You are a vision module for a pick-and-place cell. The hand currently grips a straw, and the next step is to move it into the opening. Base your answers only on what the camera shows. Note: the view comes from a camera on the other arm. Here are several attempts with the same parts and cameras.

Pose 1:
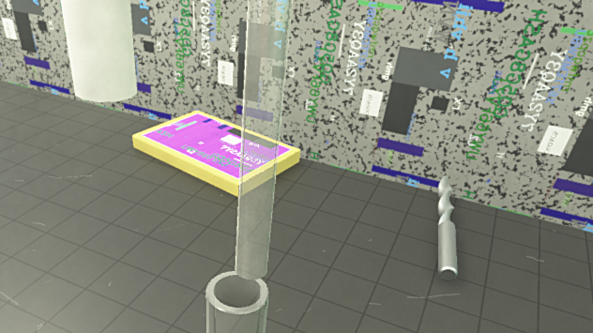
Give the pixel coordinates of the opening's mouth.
(237, 290)

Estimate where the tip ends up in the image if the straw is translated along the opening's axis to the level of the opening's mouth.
(249, 291)

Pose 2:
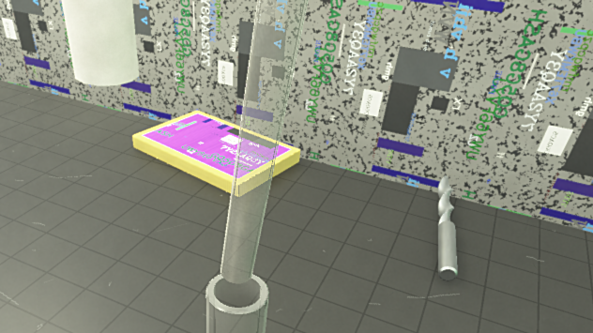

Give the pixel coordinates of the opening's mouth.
(237, 290)

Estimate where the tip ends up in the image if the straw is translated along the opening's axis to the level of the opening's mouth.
(235, 295)

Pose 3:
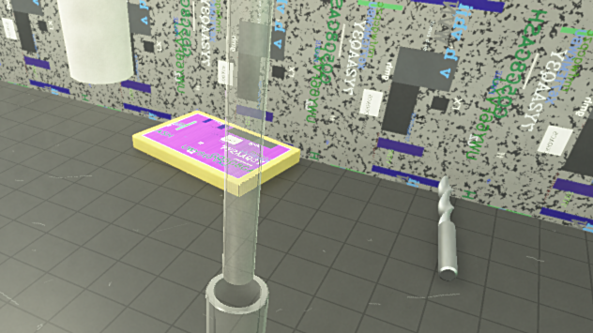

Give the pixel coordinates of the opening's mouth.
(237, 290)

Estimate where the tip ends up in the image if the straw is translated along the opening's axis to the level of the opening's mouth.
(237, 290)

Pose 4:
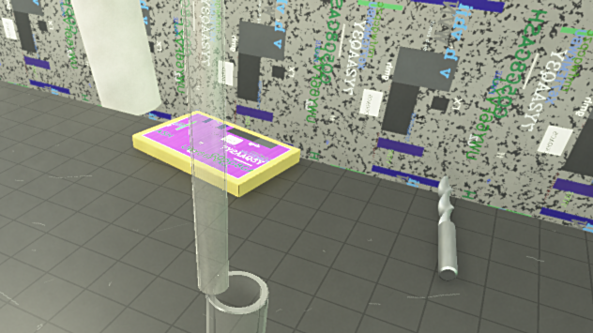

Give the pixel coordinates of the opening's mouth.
(237, 290)

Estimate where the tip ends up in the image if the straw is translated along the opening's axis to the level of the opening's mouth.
(213, 286)

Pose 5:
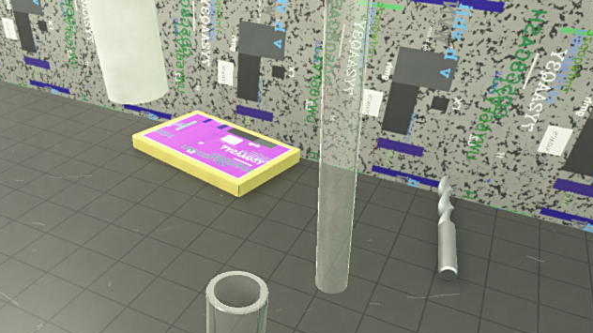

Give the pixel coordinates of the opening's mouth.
(237, 290)

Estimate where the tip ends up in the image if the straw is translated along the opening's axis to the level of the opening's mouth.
(329, 295)

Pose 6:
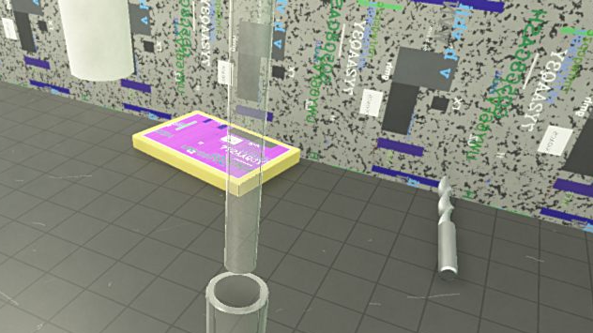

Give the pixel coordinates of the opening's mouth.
(237, 290)

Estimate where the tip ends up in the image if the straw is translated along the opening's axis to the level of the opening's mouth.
(239, 286)

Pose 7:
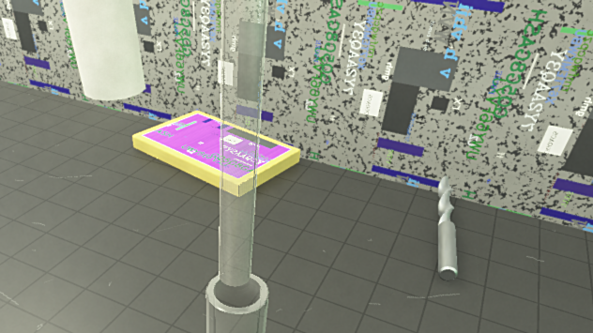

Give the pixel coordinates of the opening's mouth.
(237, 290)

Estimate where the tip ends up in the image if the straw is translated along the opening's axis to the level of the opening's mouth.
(233, 293)

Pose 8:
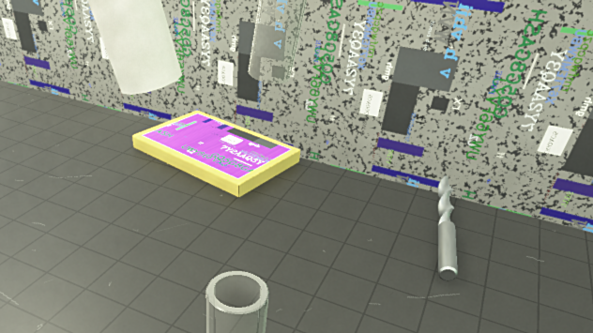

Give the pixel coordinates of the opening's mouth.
(237, 290)

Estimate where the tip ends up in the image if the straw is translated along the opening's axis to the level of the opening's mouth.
(253, 291)
